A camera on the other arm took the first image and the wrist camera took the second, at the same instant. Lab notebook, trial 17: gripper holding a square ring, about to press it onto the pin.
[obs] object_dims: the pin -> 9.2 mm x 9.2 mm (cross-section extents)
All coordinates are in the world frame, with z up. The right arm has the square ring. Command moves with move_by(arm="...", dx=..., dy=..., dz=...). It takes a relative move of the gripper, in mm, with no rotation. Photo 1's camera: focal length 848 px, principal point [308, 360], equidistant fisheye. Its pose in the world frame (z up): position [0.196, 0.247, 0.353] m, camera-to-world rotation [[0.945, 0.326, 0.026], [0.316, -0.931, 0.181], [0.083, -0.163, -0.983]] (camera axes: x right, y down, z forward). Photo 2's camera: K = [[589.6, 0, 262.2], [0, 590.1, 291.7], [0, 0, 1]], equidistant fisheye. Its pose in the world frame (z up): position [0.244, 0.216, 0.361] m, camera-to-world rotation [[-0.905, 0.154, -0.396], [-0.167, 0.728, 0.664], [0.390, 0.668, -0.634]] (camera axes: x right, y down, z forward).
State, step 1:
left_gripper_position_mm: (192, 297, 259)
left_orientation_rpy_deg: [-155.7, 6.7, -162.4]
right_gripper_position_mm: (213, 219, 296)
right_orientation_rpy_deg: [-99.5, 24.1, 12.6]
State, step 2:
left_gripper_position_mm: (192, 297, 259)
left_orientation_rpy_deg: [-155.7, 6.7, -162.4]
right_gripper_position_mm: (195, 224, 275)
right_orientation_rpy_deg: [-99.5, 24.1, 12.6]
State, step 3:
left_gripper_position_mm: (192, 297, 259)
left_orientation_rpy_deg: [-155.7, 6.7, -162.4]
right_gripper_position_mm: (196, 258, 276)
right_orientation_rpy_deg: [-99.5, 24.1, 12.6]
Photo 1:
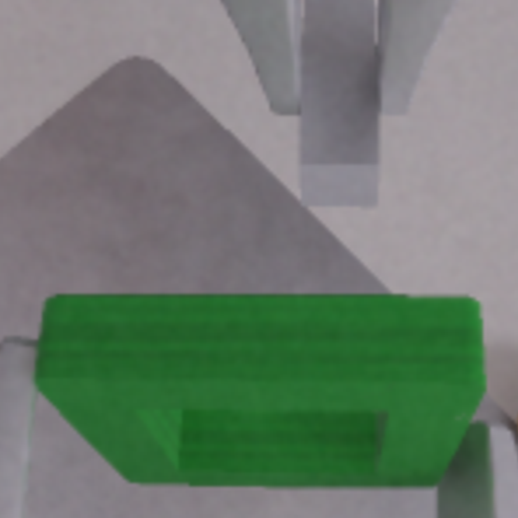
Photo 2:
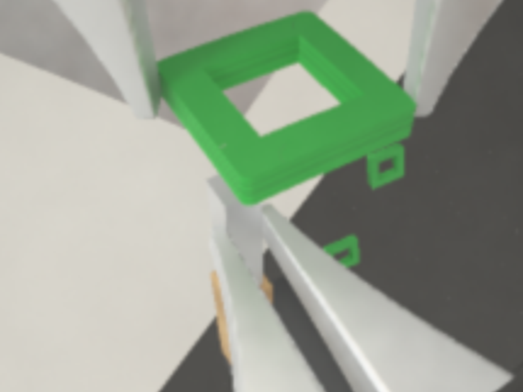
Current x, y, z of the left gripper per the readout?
(192, 297, 259)
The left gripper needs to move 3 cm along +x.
move_by(arm="left", dx=30, dy=0, dz=0)
